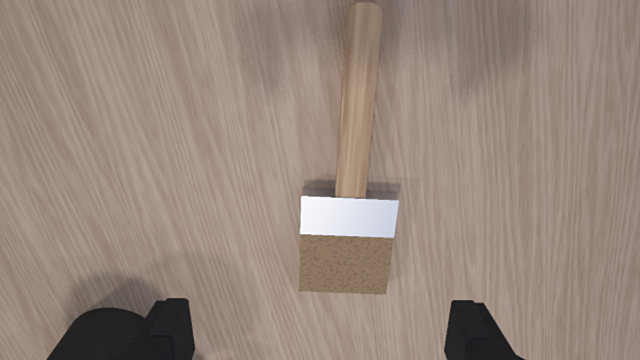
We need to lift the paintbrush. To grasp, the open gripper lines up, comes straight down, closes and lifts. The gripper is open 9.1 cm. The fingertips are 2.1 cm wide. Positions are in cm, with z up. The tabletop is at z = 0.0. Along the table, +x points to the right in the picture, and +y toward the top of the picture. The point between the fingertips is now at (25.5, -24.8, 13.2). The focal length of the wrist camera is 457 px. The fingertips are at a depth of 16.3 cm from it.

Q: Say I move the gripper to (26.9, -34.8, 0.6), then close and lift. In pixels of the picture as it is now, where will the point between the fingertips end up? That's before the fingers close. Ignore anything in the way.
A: (339, 310)

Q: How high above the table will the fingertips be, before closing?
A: 0.6 cm

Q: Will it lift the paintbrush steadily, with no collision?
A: No

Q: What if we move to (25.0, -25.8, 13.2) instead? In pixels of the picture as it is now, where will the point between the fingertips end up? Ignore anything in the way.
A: (304, 347)

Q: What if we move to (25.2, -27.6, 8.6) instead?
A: (313, 303)

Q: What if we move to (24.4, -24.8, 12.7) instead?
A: (287, 315)
